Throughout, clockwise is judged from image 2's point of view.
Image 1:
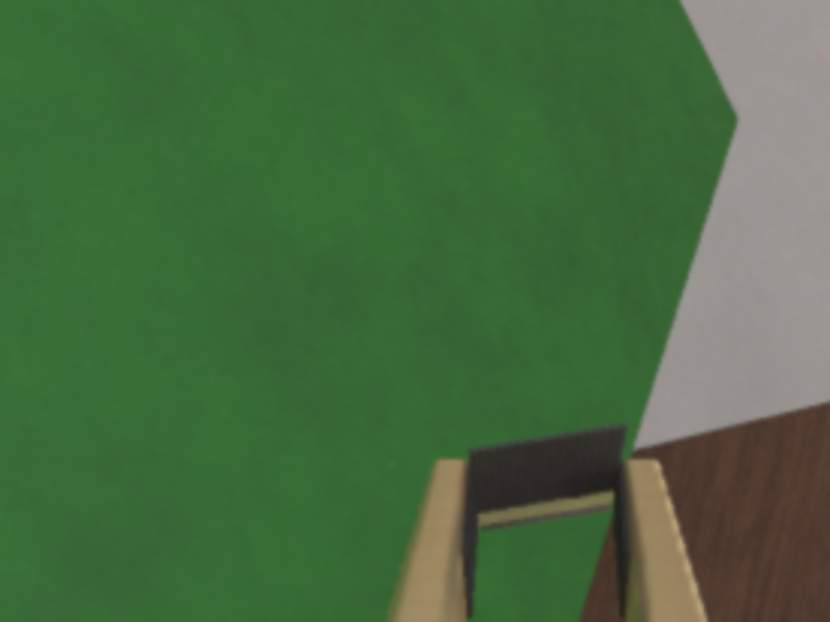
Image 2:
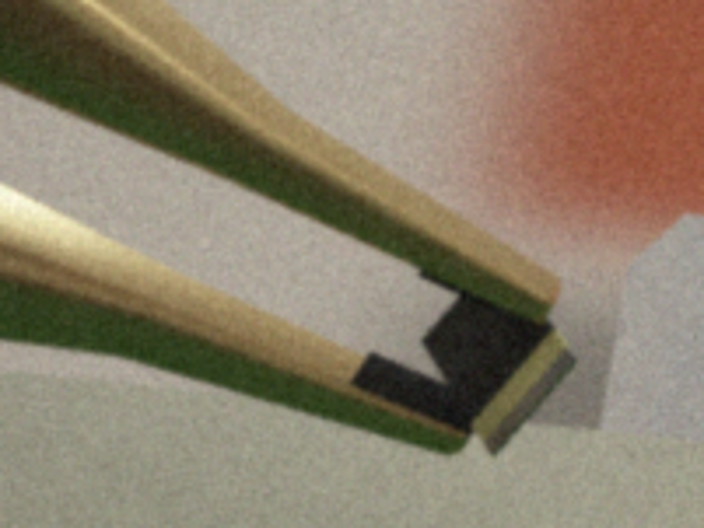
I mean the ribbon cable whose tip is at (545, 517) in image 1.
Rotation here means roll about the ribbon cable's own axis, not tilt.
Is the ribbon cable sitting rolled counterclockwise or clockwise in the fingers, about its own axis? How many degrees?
clockwise, 10°
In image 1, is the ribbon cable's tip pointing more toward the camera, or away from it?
away
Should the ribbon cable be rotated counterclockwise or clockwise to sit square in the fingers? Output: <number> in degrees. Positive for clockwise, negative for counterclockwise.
-10
